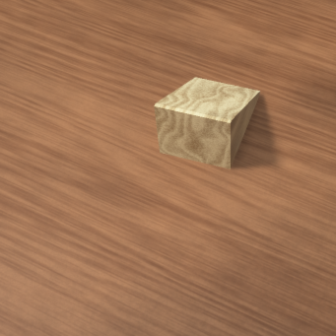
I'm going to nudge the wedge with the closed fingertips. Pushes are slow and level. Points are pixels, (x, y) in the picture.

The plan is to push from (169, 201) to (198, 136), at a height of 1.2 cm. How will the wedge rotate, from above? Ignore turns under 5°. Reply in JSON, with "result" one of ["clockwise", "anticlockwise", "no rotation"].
{"result": "no rotation"}
